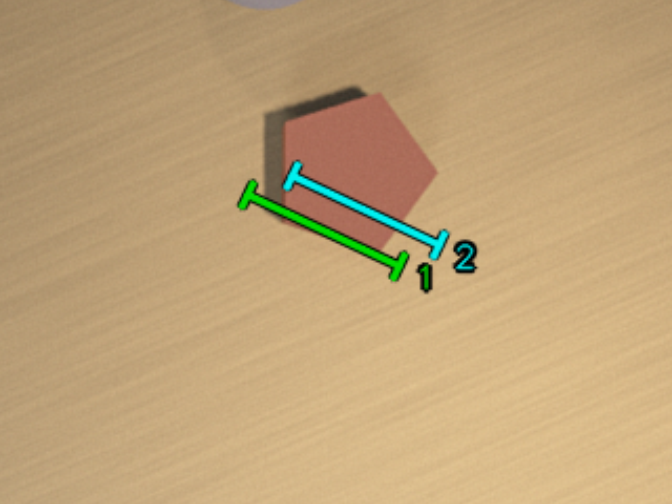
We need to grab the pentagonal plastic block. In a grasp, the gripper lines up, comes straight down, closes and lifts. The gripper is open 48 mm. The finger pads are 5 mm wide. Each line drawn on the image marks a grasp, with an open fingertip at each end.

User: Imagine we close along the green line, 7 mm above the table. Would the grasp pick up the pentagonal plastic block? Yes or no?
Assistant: Yes
